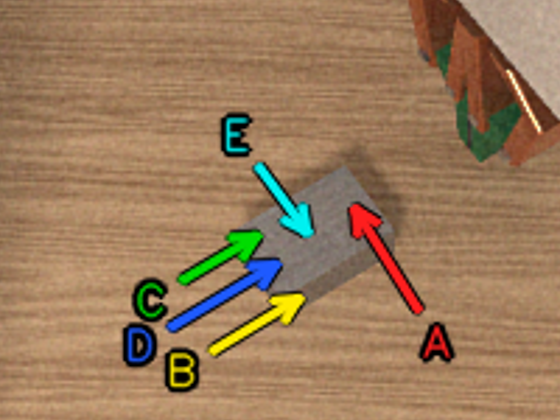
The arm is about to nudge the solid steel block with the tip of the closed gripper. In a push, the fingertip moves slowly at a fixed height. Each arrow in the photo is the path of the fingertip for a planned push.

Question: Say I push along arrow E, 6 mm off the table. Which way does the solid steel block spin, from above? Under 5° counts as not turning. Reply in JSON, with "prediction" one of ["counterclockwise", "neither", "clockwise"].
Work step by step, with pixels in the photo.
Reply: The push goes from (259, 167) to (307, 231).
In the photo, it goes mostly down.
The center of mass is at (315, 241).
The push's line passes through the center of mass.
Pushing down, through the center of mass, slides it with almost no turn.
Answer: {"prediction": "neither"}
